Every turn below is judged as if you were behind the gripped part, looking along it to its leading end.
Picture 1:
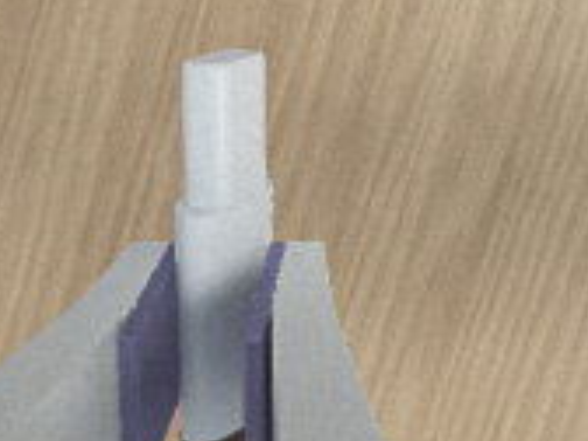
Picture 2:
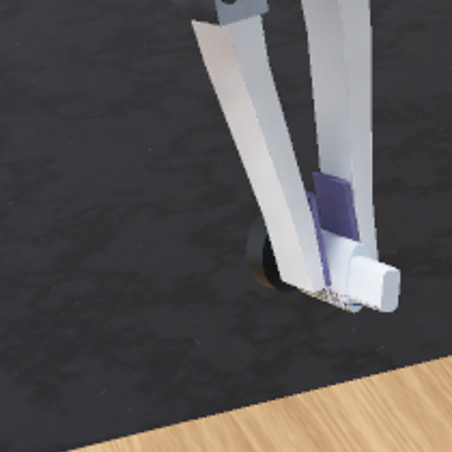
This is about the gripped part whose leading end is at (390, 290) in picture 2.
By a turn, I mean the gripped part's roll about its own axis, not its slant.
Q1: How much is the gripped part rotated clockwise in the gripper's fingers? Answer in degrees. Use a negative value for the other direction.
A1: -17
